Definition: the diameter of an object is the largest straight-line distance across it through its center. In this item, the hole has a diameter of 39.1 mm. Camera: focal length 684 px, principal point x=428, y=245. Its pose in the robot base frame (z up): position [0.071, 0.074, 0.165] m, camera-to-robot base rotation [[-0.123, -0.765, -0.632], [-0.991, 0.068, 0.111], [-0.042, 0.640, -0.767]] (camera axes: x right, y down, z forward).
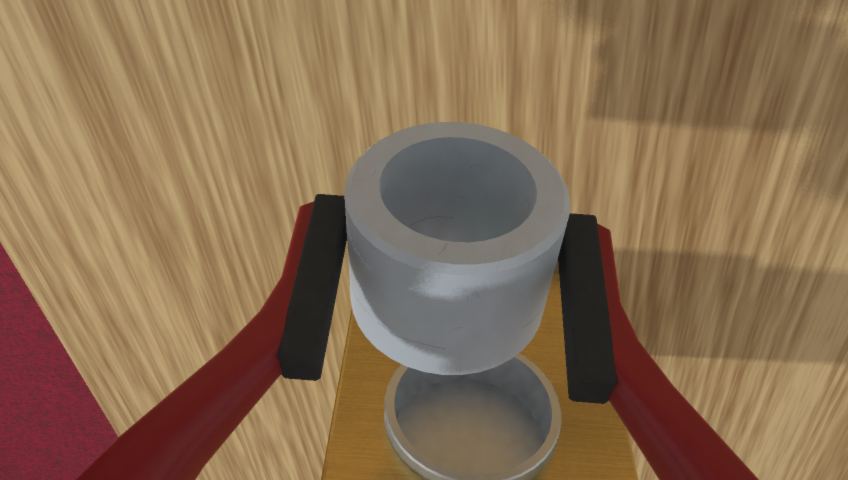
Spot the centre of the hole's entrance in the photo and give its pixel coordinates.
x=473, y=403
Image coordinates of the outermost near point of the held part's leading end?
x=435, y=373
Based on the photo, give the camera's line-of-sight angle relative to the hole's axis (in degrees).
38°
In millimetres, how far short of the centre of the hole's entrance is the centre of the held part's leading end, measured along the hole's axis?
42.9 mm
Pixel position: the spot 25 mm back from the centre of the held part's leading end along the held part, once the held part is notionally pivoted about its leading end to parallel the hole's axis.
x=457, y=191
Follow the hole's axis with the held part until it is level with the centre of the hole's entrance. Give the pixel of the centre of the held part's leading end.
x=435, y=421
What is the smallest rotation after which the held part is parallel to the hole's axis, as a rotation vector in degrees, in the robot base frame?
[1, 6, 0]
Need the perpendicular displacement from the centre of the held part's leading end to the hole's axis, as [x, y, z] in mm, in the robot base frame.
[-1.6, -9.1, -6.1]
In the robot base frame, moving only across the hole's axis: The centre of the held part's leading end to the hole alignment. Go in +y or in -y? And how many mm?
-y, 9.1 mm
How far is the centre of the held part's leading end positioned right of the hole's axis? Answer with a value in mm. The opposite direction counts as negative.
-8.6
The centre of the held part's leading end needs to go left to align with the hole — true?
no
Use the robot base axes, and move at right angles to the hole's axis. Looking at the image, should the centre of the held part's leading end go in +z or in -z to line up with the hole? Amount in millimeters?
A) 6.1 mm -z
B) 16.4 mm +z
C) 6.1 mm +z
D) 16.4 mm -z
A
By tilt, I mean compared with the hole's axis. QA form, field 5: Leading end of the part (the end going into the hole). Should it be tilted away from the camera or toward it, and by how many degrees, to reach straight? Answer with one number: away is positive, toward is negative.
-6°
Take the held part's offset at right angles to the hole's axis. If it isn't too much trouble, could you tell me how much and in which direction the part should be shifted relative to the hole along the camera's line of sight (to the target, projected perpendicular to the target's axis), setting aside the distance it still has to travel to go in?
6.9 mm away from the camera
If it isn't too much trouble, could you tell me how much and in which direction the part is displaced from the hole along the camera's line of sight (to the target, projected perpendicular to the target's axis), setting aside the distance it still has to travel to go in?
6.9 mm toward the camera
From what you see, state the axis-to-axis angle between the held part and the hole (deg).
6°
